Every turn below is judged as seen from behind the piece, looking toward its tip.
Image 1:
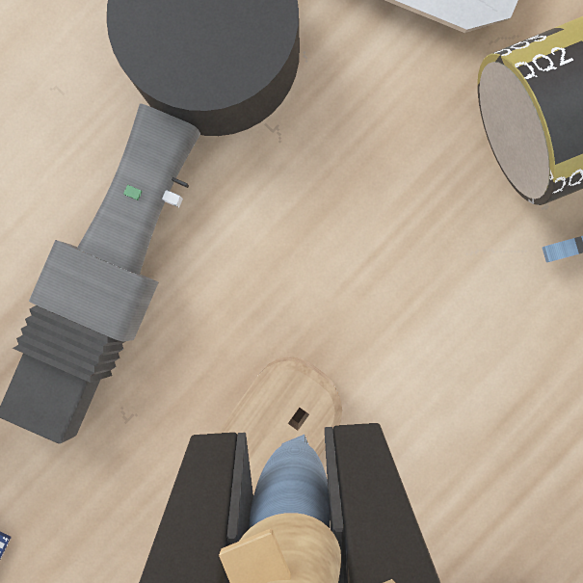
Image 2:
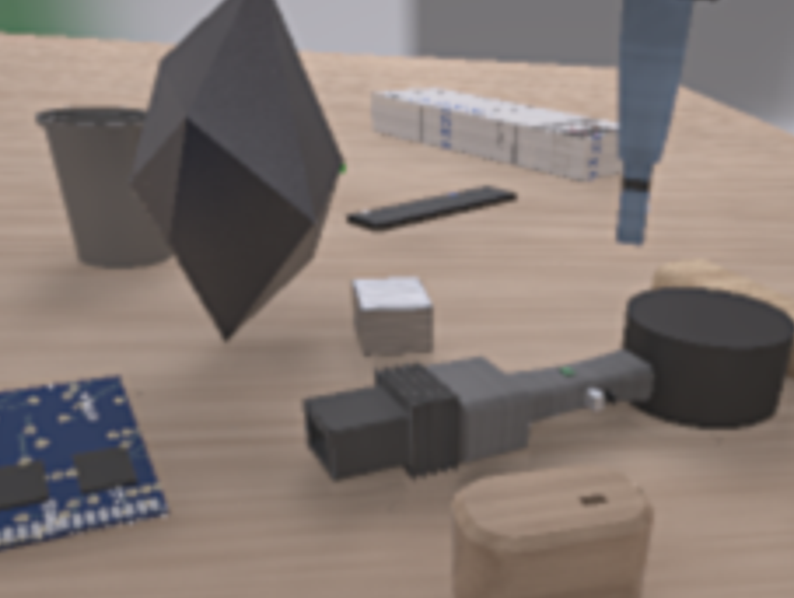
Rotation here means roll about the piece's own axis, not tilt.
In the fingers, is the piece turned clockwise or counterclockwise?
counterclockwise
